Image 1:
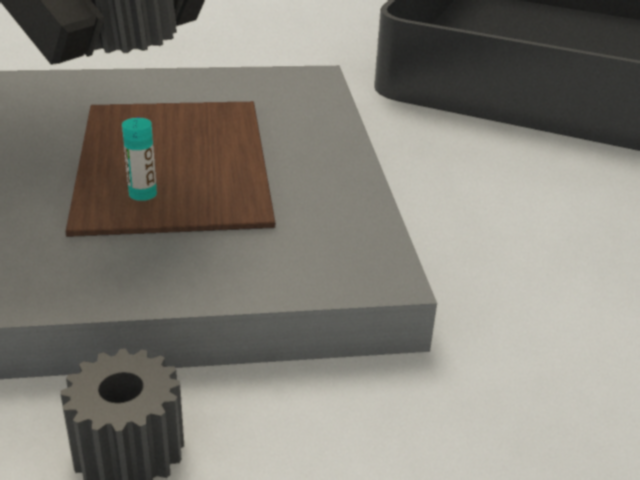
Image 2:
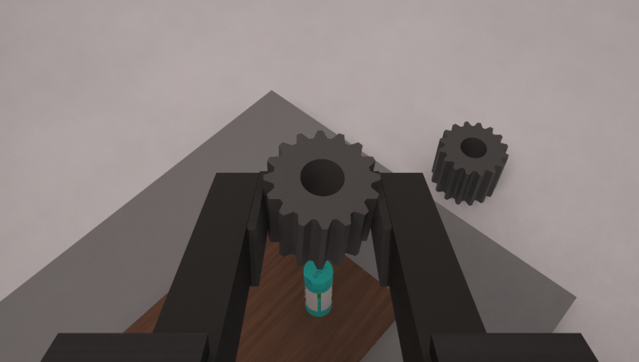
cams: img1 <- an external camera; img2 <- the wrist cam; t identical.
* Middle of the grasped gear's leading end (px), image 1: (129, 35)
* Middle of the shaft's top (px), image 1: (136, 123)
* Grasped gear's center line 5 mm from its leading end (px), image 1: (126, 16)
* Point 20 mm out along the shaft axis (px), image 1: (130, 53)
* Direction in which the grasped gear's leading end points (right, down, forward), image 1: [0.02, 0.82, 0.57]
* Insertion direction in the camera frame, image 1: [-0.04, 0.83, 0.56]
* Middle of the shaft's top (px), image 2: (318, 270)
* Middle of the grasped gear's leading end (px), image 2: (317, 221)
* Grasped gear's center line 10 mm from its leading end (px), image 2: (320, 199)
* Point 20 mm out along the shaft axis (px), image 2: (318, 232)
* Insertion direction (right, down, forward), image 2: [0.00, 0.58, 0.82]
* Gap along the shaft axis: 24.9 mm
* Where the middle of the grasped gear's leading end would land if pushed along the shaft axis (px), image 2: (318, 270)
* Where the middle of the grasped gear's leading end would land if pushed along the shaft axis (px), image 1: (136, 124)

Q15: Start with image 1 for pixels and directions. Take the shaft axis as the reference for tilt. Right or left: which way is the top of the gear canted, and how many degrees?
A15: Left, 4 degrees

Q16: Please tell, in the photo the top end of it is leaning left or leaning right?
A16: left

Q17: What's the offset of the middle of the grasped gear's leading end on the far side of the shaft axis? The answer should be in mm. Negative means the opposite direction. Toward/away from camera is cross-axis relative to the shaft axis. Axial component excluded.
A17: -0.1
